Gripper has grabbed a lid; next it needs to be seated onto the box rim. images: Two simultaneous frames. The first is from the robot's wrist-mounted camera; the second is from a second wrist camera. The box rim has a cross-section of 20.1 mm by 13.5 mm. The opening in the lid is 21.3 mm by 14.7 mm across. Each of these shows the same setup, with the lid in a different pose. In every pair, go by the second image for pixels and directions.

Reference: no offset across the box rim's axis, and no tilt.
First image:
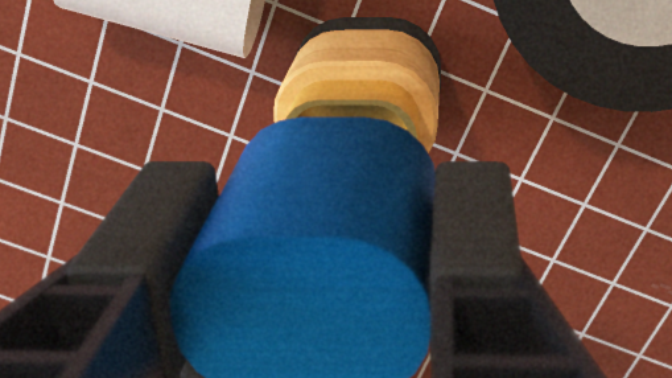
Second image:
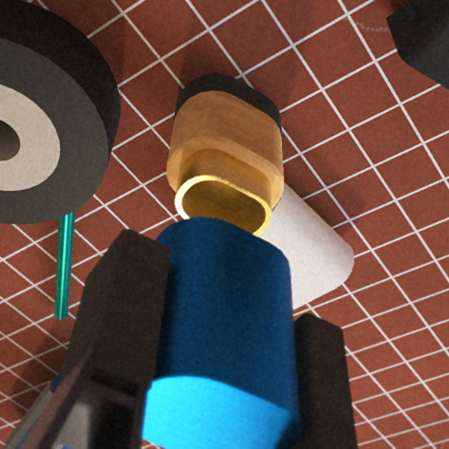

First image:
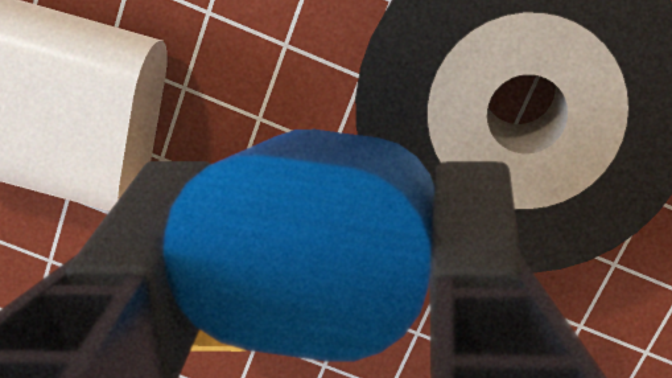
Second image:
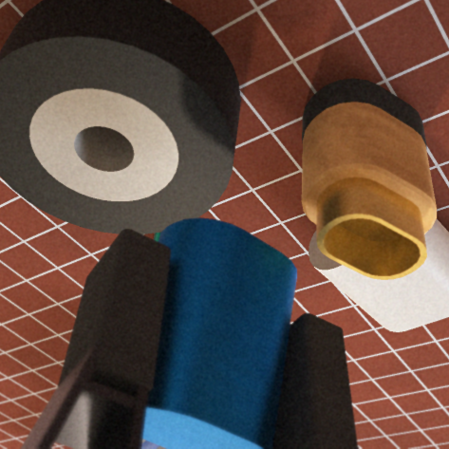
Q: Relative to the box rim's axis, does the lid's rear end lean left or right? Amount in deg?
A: Left, 6°

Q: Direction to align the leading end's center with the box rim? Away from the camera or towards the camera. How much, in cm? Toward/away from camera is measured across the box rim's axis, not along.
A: Towards, 0.15 cm

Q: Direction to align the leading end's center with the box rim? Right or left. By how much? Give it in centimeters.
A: Right, 2.52 cm

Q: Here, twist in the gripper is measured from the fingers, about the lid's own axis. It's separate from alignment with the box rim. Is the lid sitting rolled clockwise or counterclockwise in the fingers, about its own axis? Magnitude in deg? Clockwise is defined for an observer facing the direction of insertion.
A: Clockwise, 8°

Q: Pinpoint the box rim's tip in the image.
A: (371, 248)

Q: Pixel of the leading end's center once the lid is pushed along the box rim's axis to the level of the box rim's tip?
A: (229, 249)
